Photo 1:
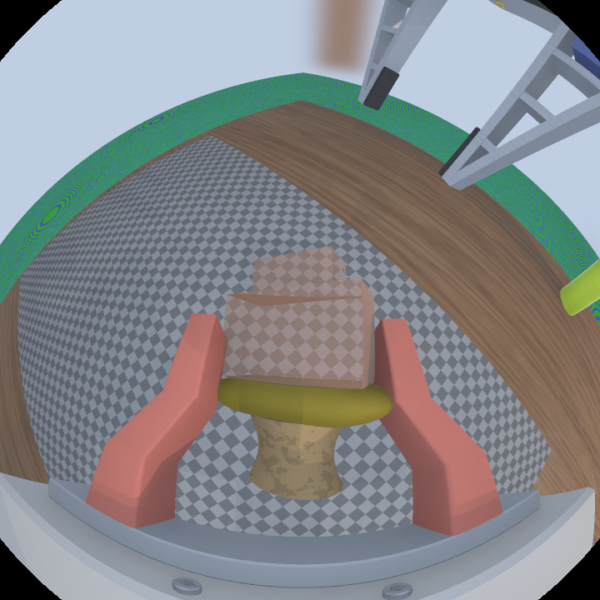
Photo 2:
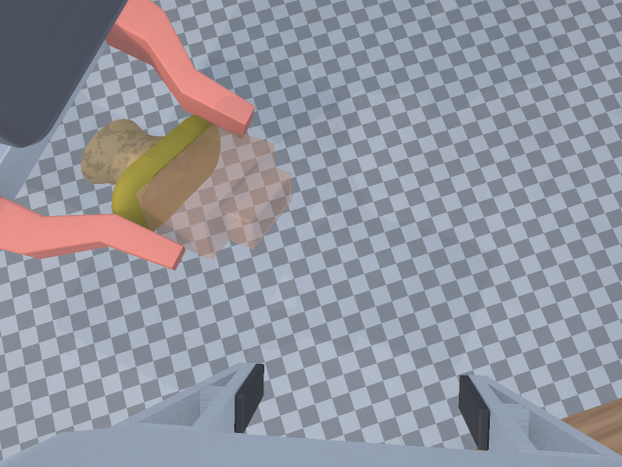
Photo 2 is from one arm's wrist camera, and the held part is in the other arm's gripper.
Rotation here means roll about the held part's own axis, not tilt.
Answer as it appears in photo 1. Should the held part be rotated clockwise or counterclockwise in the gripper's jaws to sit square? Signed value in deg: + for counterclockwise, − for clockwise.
-27

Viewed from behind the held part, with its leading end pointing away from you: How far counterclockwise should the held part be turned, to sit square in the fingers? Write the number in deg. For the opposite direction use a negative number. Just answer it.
-27

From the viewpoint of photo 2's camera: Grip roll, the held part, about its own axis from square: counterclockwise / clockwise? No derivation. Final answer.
clockwise
